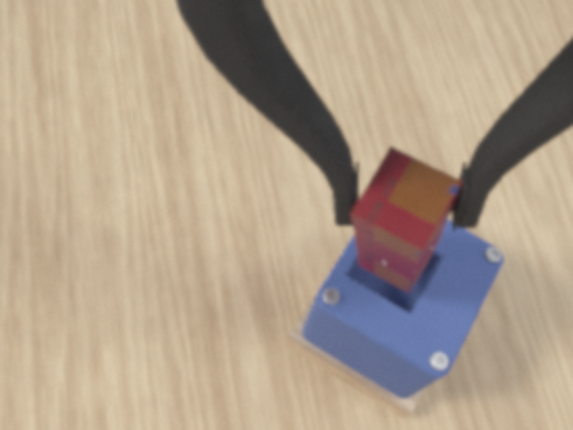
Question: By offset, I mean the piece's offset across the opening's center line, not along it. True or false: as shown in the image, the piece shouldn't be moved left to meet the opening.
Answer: True
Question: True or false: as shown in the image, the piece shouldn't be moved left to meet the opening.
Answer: True
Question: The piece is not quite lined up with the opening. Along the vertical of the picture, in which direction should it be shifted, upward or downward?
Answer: Upward
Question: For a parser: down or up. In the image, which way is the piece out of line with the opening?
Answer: down
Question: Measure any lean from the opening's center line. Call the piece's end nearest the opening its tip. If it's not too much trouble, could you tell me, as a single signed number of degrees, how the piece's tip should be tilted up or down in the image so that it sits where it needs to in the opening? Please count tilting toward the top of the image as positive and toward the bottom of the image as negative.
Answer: -11°
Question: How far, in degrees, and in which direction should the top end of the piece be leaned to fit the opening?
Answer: 14° to the right
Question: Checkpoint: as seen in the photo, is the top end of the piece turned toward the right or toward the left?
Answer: left
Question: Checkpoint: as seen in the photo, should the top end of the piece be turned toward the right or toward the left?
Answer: right
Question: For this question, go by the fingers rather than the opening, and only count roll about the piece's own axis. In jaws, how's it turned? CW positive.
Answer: +28°
